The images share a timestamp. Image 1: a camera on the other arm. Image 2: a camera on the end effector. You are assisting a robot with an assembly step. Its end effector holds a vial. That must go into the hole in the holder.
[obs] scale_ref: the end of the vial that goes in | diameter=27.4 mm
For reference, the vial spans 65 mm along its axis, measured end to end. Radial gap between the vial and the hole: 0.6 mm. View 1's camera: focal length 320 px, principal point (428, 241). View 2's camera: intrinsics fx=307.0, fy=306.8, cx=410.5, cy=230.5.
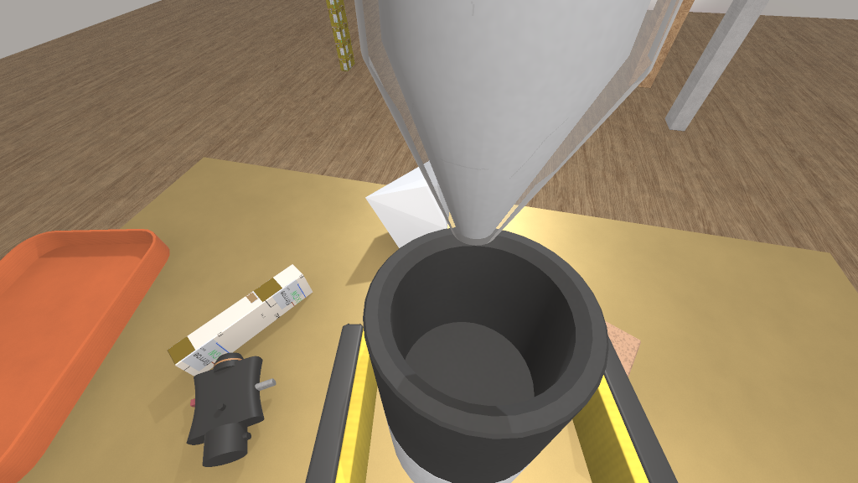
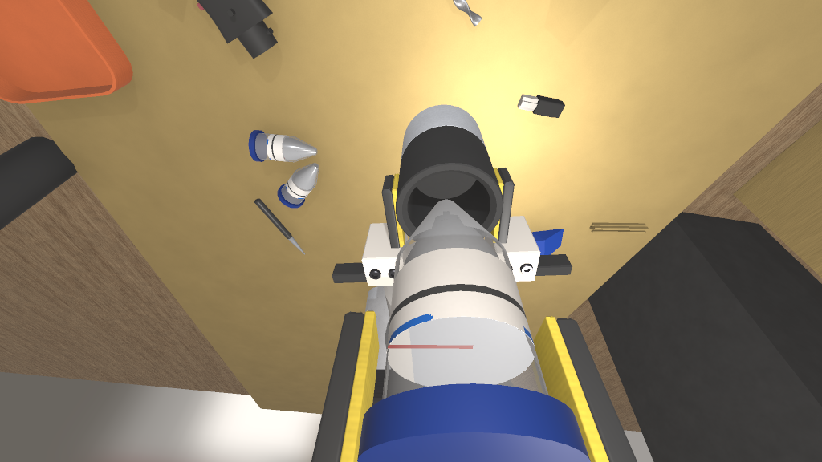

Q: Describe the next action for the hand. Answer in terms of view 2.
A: Shift the vial 1 mm right and 8 mm farther from the camera. Then push it straight in.
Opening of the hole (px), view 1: (482, 303)
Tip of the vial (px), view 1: (474, 229)
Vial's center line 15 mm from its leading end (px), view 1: (486, 137)
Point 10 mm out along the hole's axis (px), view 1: (491, 259)
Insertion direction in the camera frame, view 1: [0.00, 0.72, 0.70]
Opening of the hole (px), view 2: (448, 211)
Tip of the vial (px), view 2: (445, 208)
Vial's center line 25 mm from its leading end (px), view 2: (451, 269)
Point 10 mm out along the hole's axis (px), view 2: (450, 230)
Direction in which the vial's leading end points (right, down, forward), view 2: [0.03, -0.65, 0.76]
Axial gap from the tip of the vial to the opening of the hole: 8 mm
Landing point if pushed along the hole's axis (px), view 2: (444, 193)
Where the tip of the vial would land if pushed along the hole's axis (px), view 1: (469, 266)
